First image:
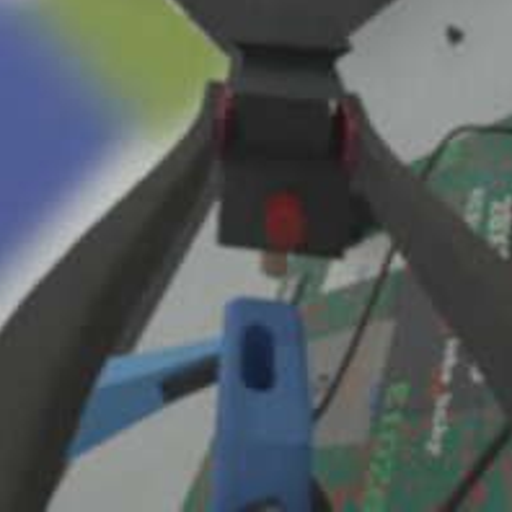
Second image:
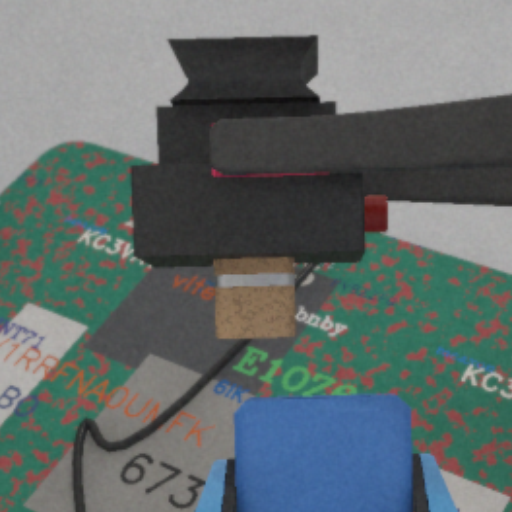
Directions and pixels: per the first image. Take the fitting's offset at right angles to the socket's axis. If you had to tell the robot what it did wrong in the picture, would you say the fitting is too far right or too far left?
I'd say it's too far right.
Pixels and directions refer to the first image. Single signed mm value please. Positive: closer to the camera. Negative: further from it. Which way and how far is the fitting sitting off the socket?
-13
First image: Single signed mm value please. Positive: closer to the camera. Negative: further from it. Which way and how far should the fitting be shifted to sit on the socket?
13
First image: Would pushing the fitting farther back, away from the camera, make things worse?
Yes
